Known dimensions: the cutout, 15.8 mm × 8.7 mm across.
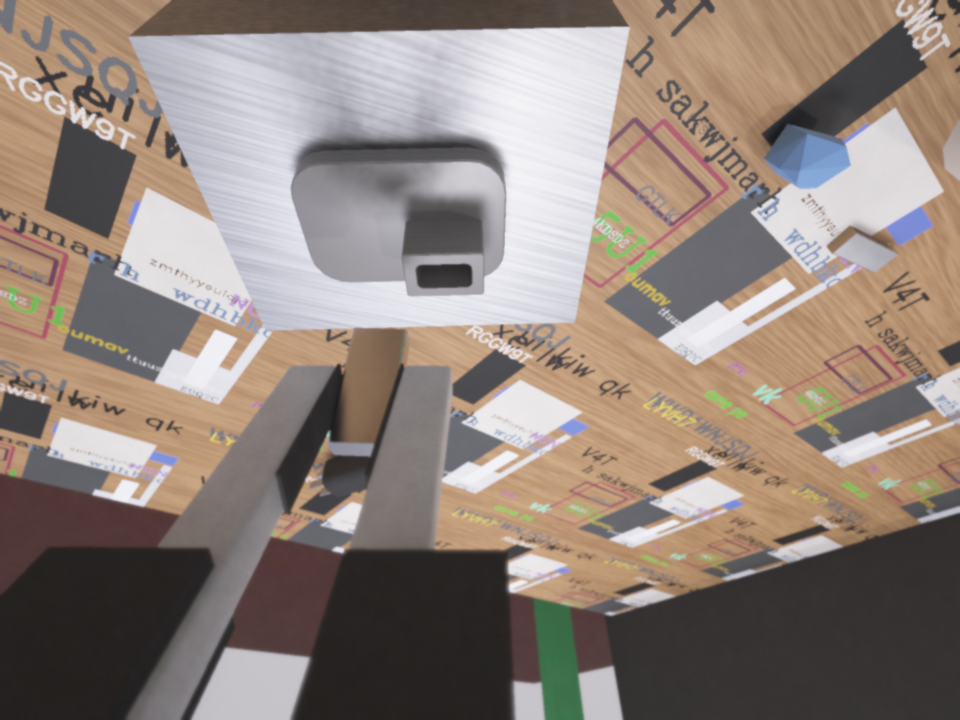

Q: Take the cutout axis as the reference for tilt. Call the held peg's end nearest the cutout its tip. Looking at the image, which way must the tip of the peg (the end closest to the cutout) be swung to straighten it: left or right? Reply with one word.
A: left
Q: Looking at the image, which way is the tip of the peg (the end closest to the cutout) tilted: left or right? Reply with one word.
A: right
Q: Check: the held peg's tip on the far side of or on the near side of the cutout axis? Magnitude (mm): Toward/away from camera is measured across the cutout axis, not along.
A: 4 mm to the far side
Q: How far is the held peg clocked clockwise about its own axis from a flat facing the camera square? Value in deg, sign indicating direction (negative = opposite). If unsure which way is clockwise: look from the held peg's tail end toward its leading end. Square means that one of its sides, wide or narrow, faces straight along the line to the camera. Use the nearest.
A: -16
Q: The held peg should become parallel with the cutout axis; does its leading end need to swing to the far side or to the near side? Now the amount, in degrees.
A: 7 degrees to the far side
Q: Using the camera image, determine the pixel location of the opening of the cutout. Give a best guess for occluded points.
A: (444, 276)
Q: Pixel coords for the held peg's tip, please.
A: (382, 336)
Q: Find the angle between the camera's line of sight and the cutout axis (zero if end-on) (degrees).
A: 40
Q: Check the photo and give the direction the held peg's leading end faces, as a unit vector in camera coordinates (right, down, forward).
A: [0.04, -0.82, 0.57]
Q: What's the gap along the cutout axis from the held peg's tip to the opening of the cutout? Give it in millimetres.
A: 21 mm
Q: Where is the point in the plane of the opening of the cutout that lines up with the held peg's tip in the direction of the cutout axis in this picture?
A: (389, 281)
